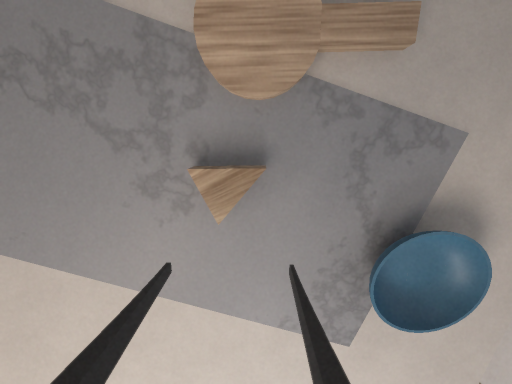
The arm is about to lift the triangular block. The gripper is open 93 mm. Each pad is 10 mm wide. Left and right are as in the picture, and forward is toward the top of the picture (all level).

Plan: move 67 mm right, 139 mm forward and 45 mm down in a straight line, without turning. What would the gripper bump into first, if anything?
The paddle
